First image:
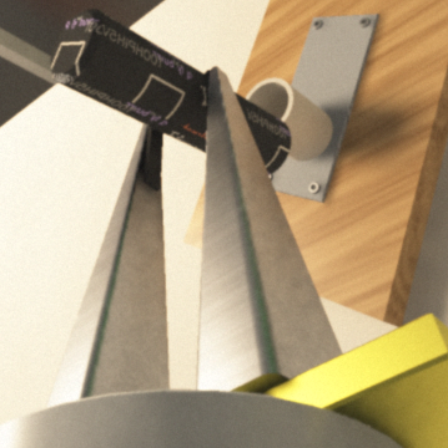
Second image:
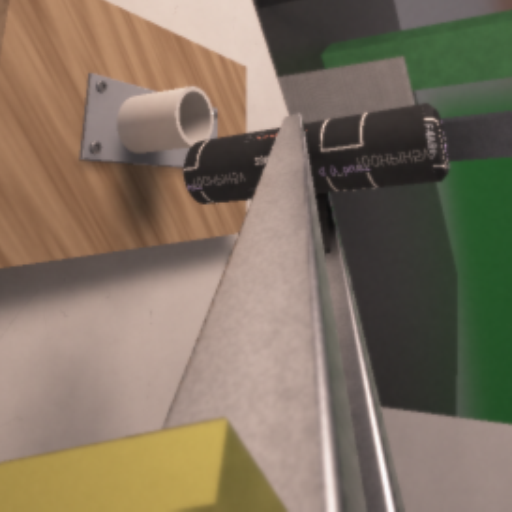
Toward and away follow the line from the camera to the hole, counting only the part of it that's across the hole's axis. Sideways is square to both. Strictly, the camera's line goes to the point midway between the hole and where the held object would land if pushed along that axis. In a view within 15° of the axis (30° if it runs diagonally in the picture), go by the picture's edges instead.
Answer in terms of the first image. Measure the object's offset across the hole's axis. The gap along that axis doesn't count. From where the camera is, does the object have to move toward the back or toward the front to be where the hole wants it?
back
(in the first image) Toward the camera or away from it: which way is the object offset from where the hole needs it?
Toward
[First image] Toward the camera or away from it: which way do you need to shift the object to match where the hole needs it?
Away
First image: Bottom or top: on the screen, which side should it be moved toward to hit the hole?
top
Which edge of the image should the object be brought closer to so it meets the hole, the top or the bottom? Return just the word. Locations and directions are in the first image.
top
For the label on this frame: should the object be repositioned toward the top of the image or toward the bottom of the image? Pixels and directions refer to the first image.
Top
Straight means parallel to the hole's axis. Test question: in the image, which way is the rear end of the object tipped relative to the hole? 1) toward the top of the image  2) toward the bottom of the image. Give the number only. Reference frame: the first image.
2
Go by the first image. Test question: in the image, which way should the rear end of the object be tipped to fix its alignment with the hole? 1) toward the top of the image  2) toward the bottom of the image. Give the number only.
1
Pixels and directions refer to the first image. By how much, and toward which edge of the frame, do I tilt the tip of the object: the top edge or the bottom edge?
3° toward the bottom edge
